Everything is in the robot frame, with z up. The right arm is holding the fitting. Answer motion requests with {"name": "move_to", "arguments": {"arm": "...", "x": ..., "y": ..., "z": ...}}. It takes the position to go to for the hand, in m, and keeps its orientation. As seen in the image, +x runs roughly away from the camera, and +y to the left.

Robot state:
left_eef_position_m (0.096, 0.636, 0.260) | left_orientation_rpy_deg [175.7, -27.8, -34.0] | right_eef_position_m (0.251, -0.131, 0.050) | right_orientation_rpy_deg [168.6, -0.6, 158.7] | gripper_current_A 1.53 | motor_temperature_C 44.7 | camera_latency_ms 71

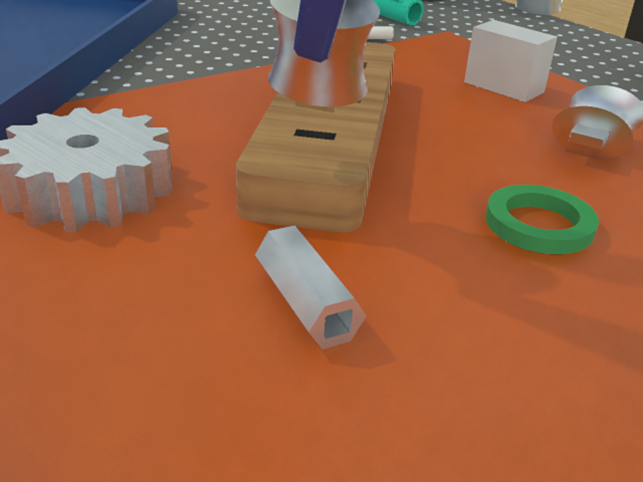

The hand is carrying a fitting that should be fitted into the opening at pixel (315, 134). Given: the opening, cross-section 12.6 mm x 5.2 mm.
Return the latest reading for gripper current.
1.53 A
